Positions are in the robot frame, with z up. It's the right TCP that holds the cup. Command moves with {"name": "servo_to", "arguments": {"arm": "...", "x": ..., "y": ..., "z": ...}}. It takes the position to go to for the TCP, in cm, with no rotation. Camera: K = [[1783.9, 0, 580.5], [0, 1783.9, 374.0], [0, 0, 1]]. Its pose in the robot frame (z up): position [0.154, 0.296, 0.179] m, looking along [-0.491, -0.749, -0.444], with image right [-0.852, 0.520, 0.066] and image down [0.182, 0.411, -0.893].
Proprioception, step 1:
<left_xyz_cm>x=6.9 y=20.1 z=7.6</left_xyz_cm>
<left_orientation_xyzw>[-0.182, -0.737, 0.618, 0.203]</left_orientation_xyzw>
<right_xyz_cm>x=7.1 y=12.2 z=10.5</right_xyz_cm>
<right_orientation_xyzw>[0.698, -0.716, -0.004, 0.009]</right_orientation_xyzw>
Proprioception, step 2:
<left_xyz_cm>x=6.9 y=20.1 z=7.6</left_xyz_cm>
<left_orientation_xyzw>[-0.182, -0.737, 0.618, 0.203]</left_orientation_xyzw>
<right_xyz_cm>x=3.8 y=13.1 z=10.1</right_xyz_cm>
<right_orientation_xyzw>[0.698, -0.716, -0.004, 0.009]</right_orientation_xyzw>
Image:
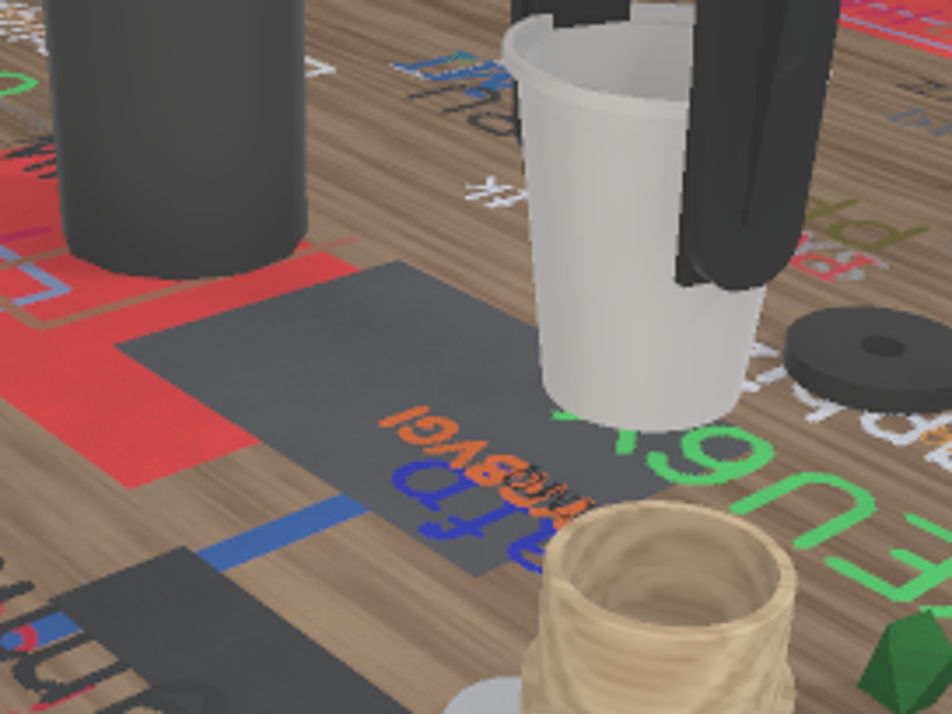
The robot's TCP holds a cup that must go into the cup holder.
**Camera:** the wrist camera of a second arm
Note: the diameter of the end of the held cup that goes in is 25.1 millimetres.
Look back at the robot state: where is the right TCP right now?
x=3.8 y=13.1 z=10.1
